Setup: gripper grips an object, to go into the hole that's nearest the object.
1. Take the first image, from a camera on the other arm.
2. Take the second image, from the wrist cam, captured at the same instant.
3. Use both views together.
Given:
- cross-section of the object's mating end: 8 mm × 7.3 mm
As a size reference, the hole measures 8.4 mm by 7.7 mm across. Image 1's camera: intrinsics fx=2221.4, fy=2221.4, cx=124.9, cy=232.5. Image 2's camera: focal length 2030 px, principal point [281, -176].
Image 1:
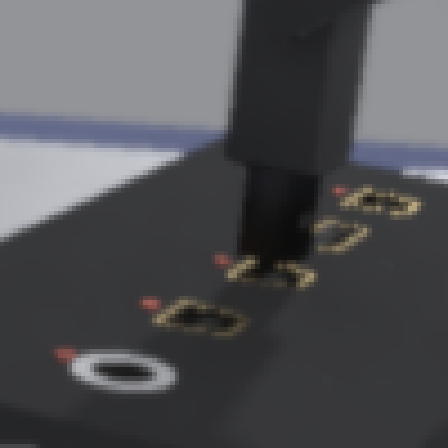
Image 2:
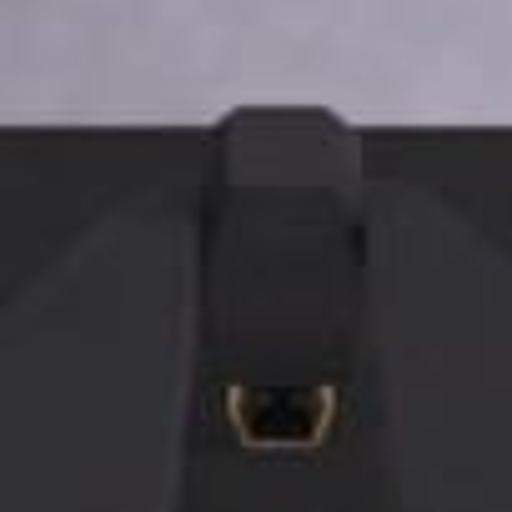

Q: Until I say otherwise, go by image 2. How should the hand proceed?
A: It's lined up and straight, so push it straight in.
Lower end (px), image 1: [275, 256]
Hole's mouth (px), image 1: [272, 274]
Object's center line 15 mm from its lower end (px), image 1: [290, 136]
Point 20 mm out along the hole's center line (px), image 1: [293, 115]
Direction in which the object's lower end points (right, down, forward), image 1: [-0.11, 0.96, 0.27]
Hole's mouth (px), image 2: [281, 404]
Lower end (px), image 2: [281, 392]
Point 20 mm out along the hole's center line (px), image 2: [281, 294]
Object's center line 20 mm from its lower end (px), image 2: [281, 280]
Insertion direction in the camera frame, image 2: [0.00, 0.69, 0.72]
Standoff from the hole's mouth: 2.4 mm
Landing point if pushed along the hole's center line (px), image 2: [281, 404]
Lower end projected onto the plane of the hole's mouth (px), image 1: [272, 274]
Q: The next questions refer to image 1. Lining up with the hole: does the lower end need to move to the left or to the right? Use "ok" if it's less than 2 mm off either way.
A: ok
